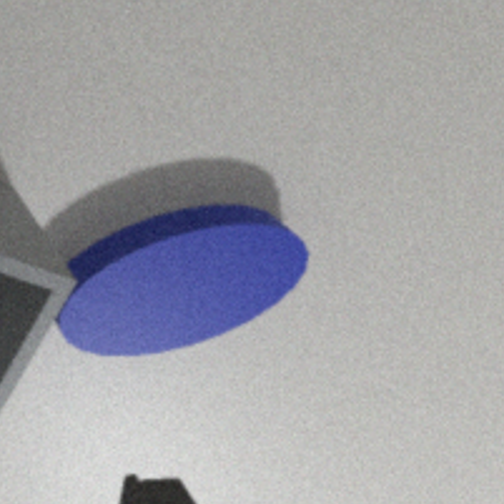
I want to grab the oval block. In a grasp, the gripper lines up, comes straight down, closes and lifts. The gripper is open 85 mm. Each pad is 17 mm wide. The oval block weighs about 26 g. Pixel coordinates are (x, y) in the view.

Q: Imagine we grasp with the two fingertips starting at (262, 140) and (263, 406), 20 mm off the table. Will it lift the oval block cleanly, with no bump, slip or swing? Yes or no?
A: No
